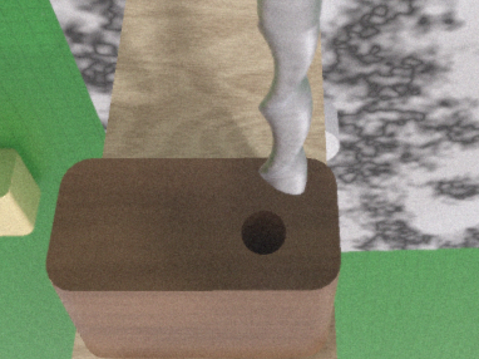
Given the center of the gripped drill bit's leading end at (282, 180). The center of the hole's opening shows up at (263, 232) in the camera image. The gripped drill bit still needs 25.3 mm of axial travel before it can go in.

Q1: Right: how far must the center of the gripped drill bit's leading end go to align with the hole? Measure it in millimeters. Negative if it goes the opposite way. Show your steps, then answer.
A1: Leading end at (282, 180), hole at (263, 232)
Gap along the axis ≈ 25.3 mm
Pushed straight in, it lands at (280, 240)
Its miss has a component of 16.9 px right
Scale that way ≈ 5.22 px/mm
Offset = 16.9 / 5.22 = 3.2 mm
Final answer: -3.2

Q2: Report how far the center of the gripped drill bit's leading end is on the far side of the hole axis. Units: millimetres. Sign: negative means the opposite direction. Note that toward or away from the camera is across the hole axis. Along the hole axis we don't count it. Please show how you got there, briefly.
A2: Leading end at (282, 180), hole at (263, 232)
Gap along the axis ≈ 25.3 mm
Pushed straight in, it lands at (280, 240)
Its miss has a component of 8.1 px closer to the camera
Scale that way ≈ 5.14 px/mm
Offset = 8.1 / 5.14 = 1.6 mm
Final answer: -1.6

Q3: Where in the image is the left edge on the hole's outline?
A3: (241, 231)

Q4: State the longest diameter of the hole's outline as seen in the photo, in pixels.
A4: 45 px

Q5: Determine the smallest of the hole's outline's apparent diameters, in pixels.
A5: 44 px

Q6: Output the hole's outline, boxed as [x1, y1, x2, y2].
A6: [241, 210, 286, 254]

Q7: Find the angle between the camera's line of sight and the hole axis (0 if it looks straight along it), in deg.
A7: 23°

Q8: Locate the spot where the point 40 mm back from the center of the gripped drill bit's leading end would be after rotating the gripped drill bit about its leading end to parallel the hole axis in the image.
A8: (287, 40)

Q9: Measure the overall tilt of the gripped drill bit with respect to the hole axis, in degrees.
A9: 0°
